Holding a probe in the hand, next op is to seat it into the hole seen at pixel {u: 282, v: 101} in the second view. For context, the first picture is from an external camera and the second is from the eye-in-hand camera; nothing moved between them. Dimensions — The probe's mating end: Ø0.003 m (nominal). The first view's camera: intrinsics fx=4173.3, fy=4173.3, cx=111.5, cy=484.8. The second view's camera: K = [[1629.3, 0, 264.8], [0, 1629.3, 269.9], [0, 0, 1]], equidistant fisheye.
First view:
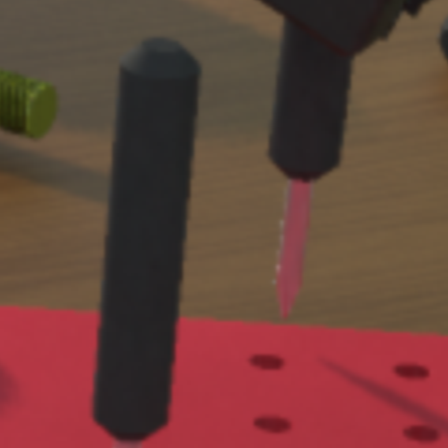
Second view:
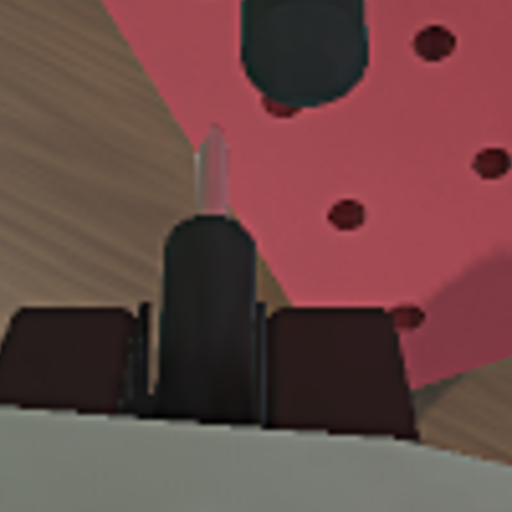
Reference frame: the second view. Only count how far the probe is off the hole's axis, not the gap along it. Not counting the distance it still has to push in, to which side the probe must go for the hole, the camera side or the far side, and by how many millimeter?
To the camera side, 1 mm.

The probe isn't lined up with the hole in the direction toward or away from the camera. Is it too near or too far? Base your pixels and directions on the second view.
Too far

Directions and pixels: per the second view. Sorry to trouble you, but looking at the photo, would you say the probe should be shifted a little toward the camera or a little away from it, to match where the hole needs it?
toward

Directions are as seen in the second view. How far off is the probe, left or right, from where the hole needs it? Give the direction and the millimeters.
7 mm left
